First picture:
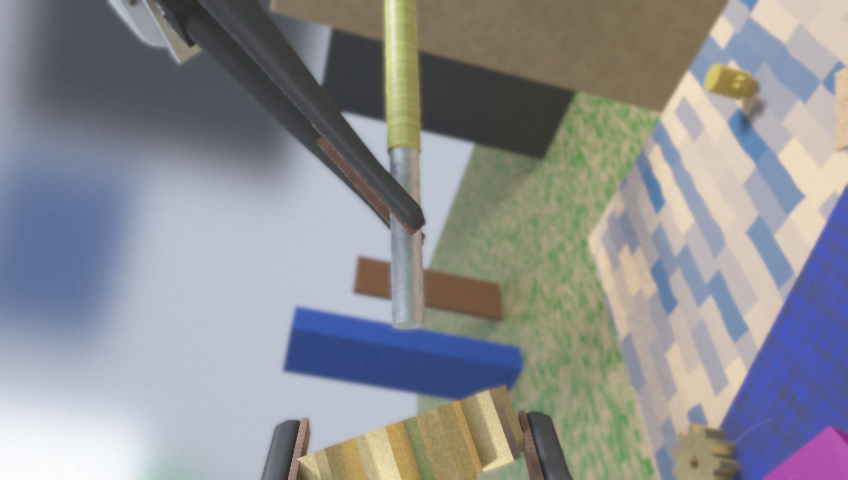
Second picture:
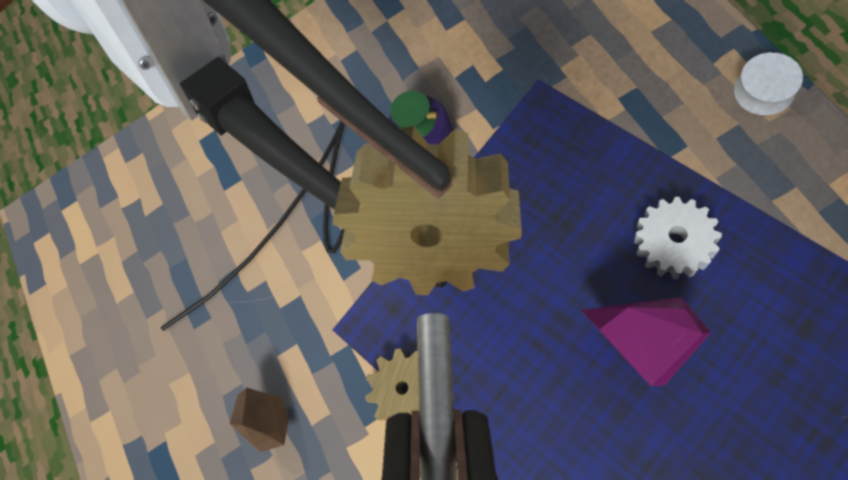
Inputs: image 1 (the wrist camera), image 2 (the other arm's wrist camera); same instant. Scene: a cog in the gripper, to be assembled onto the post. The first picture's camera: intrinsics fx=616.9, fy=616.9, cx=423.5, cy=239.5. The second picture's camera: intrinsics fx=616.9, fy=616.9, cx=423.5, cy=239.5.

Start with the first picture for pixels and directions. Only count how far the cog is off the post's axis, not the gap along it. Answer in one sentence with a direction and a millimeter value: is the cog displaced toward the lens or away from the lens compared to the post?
It is displaced 0.9 mm toward the lens.
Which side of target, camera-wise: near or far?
Near.
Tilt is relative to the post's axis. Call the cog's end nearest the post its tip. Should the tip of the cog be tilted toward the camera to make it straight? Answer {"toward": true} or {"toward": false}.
{"toward": false}
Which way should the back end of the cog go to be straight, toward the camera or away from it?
Toward the camera, by 4°.
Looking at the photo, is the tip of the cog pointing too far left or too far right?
It's pointing too far left.
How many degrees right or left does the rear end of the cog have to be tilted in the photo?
17° left.
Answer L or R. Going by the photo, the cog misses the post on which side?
L
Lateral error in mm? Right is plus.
-1.8 mm
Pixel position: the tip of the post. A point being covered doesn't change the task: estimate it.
(408, 325)
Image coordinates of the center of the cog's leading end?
(403, 421)
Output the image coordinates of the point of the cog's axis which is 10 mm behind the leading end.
(417, 466)
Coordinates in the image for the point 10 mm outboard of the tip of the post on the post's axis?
(409, 367)
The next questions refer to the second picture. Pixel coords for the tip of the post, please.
(433, 318)
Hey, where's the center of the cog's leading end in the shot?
(426, 235)
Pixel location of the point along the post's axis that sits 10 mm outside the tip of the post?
(431, 281)
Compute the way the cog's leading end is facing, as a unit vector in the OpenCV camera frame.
[-0.05, 0.72, -0.69]
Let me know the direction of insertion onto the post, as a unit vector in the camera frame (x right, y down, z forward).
[0.03, 0.89, -0.45]
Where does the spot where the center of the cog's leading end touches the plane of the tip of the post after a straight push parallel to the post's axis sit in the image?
(429, 316)
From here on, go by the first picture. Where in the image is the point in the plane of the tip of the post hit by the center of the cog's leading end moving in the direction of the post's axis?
(401, 324)
